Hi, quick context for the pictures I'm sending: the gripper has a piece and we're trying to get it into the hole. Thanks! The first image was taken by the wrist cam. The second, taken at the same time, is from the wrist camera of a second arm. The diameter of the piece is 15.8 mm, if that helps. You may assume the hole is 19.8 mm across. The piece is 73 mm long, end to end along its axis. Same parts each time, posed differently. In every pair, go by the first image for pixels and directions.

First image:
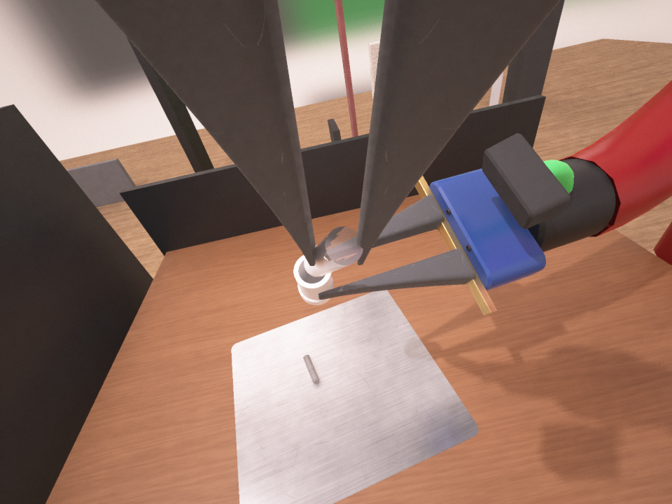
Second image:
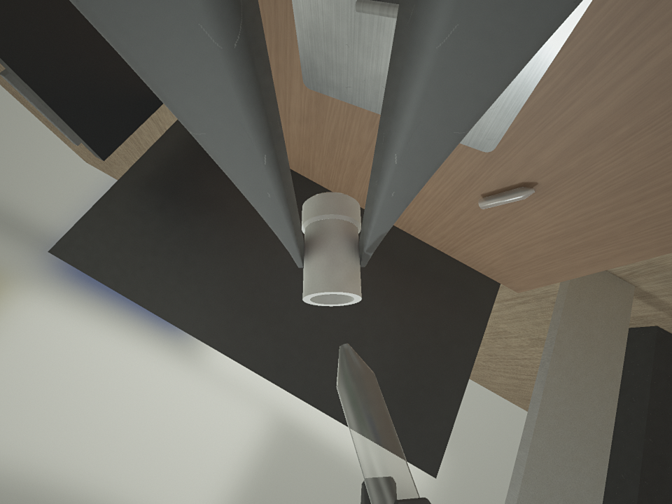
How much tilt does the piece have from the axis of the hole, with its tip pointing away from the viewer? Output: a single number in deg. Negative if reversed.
16.4
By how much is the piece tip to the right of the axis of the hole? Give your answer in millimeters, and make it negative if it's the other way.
1
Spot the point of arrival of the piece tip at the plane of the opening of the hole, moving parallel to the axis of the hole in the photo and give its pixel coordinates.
(315, 275)
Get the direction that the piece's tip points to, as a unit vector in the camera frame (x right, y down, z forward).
[-0.25, 0.16, 0.96]
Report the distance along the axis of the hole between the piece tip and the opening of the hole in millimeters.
20 mm

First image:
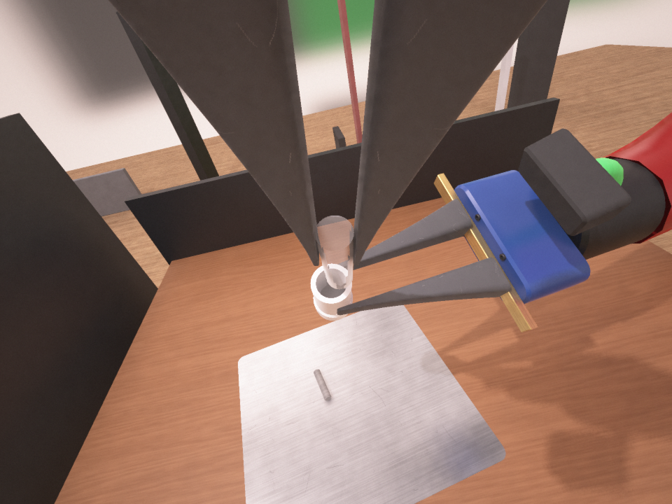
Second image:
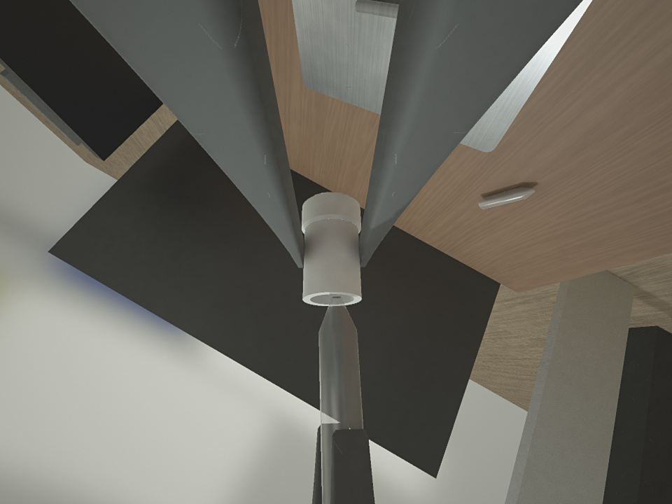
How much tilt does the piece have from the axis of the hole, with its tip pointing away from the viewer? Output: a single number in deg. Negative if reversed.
2.0
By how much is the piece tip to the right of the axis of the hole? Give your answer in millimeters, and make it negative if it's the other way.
6
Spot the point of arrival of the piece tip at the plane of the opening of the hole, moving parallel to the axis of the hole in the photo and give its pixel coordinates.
(340, 282)
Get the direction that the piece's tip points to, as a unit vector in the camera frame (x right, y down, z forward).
[0.05, 0.37, 0.93]
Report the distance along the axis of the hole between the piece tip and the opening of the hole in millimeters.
0 mm

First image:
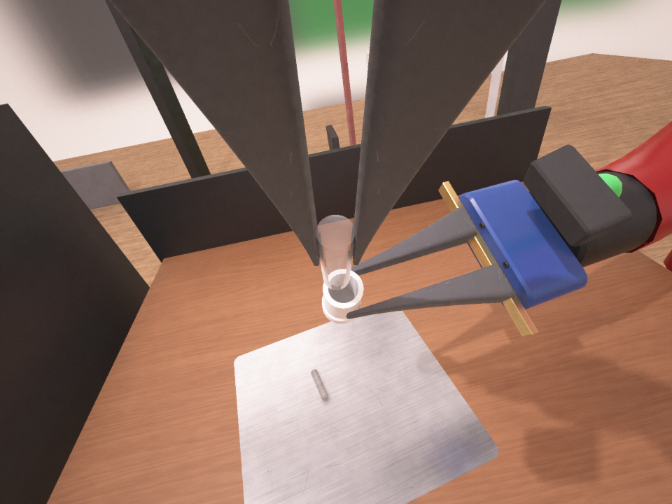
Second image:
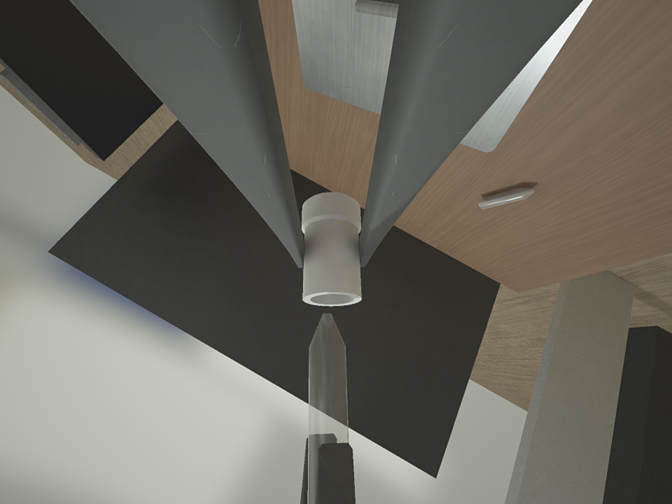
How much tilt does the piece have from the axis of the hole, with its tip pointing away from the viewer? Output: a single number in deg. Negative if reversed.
1.1
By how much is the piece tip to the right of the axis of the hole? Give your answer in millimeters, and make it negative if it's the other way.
-5
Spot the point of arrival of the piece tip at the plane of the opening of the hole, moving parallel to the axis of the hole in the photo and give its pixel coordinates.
(336, 286)
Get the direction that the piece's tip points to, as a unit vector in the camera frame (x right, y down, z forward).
[0.01, 0.39, 0.92]
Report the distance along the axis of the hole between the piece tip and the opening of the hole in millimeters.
6 mm

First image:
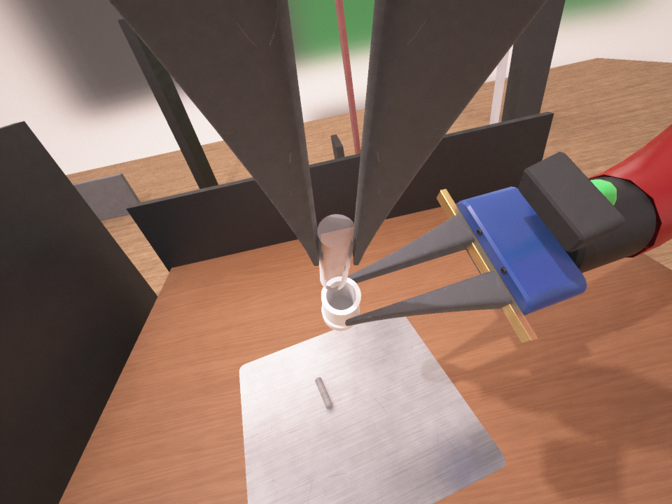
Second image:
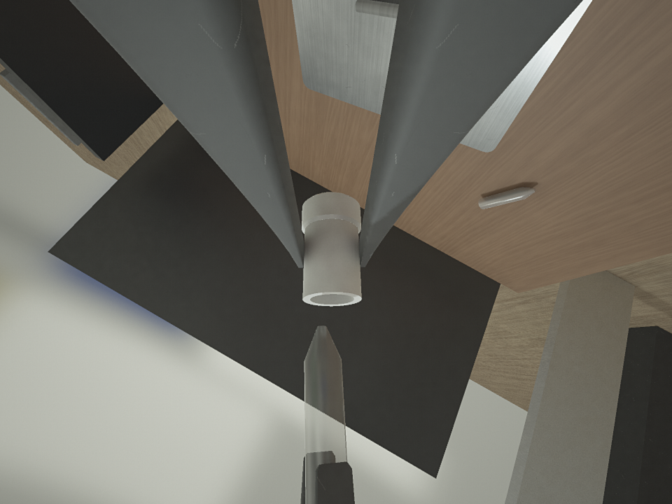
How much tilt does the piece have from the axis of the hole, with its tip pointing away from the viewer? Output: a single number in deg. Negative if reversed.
1.6
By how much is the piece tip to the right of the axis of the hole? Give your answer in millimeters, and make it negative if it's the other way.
-5
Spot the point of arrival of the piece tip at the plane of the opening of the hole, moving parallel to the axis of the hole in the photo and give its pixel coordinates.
(333, 290)
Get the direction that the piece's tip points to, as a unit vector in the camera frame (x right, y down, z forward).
[-0.03, 0.40, 0.92]
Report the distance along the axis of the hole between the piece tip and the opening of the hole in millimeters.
11 mm
